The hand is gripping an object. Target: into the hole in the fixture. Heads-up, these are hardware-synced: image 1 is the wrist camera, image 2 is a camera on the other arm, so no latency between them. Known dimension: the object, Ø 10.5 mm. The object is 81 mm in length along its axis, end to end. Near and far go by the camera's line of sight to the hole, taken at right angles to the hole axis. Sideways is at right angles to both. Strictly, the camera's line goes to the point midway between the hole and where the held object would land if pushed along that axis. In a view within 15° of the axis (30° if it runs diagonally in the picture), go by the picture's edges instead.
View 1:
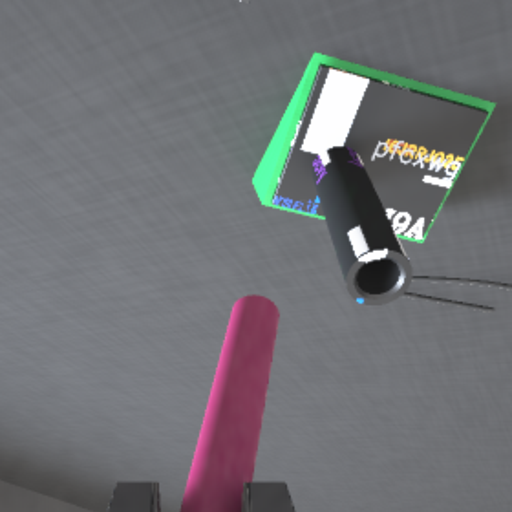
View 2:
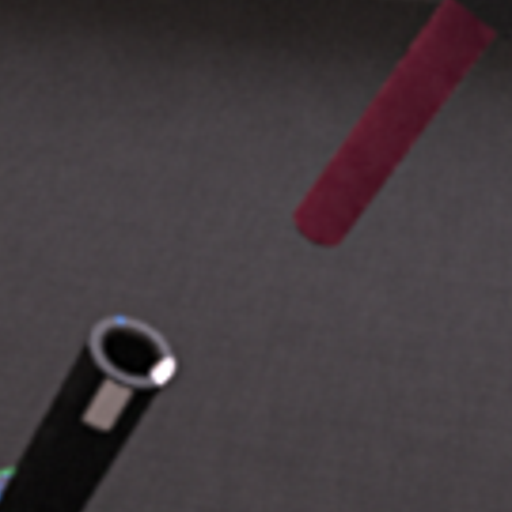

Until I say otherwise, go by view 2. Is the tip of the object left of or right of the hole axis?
right
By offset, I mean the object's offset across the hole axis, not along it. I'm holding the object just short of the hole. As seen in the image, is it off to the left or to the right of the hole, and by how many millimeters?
To the right, 17 mm
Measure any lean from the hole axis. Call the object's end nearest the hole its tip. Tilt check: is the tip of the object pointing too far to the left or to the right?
left
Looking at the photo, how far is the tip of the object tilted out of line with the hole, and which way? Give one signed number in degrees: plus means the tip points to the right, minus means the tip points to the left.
-2°
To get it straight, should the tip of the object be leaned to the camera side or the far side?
Lean it 11° to the far side.
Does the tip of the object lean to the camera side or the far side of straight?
It leans to the camera side, by 11°.
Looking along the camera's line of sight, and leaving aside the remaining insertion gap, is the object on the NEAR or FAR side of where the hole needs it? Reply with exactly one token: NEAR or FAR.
FAR
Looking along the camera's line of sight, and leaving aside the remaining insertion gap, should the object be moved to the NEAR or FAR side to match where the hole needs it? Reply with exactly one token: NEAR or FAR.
NEAR
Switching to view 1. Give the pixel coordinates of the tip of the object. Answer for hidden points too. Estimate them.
(256, 310)
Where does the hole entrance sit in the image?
(379, 278)
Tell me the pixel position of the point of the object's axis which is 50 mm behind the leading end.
(218, 488)
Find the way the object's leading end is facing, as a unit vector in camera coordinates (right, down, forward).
[0.19, -0.63, 0.76]
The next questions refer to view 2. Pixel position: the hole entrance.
(131, 351)
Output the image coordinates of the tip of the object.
(313, 232)
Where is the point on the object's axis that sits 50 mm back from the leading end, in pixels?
(468, 19)
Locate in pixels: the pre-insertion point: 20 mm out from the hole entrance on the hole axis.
(172, 283)
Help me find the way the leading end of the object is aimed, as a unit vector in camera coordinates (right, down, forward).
[-0.38, 0.70, 0.60]
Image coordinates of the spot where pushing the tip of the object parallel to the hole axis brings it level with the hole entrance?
(261, 310)
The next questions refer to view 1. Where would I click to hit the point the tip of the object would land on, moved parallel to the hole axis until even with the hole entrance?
(250, 256)
